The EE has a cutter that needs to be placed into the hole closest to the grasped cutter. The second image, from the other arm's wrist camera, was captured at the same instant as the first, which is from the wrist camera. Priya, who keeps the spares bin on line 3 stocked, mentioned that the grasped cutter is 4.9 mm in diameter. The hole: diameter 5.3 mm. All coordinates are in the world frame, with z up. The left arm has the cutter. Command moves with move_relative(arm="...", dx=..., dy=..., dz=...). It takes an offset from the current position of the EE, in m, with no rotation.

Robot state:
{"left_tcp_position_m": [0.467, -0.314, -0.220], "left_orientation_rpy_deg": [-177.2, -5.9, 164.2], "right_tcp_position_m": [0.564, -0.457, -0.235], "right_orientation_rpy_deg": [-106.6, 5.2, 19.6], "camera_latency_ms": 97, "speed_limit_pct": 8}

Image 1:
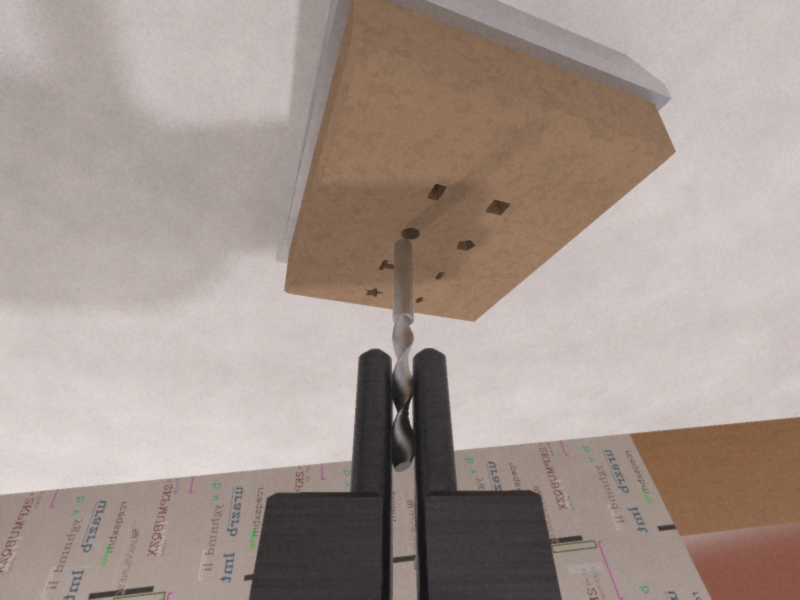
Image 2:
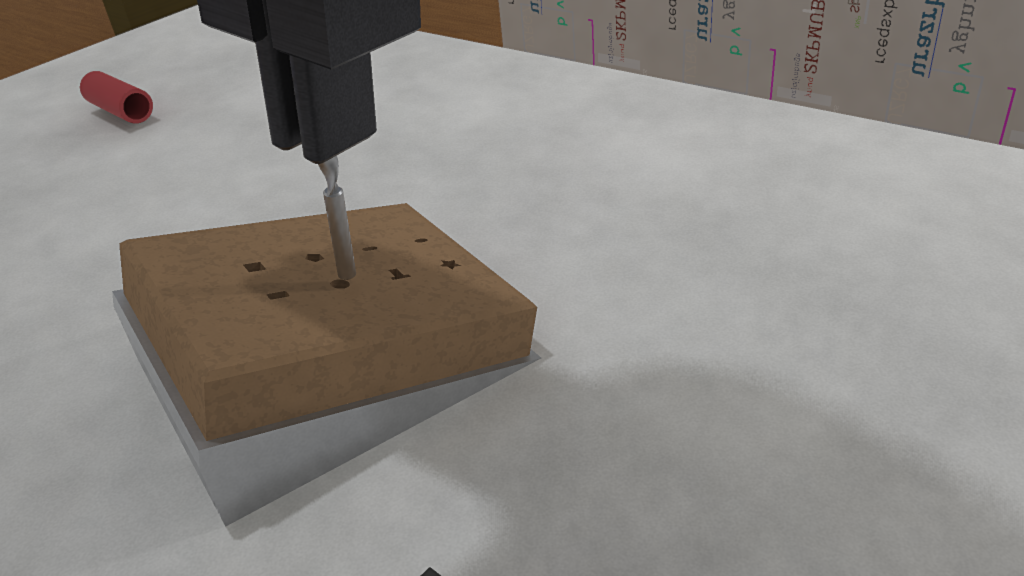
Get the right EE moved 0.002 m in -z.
move_relative(arm="right", dx=0.000, dy=0.000, dz=-0.002)
